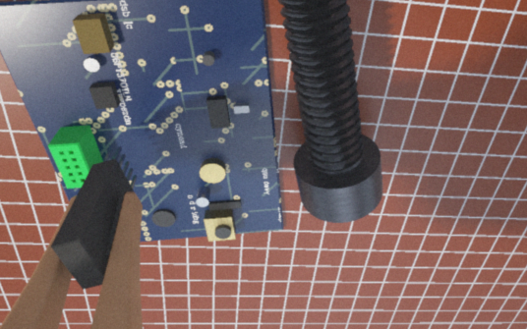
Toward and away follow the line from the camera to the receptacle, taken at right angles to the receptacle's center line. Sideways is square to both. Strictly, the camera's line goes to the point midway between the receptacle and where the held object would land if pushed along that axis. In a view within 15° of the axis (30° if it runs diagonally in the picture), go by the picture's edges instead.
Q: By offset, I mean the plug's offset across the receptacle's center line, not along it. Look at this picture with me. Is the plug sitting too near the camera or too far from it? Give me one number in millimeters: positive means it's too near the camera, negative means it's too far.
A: +8.5 mm
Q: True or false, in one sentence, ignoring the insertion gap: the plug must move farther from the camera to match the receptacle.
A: True, it must move farther from the camera.
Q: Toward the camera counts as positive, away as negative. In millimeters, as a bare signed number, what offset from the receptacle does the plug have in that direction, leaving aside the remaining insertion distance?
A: 8.5
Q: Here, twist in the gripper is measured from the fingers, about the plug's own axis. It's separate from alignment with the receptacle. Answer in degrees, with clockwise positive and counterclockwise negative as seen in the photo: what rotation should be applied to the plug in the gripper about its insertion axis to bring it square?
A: +10°
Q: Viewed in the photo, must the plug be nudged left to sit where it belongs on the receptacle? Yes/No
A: Yes
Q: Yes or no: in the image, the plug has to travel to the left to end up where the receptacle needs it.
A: Yes
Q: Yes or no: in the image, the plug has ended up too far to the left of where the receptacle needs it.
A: No
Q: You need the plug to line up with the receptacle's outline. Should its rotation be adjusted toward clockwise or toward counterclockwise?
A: It should be adjusted toward clockwise.
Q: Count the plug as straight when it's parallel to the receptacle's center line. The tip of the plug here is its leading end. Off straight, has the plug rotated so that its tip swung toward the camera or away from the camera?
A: Away from the camera
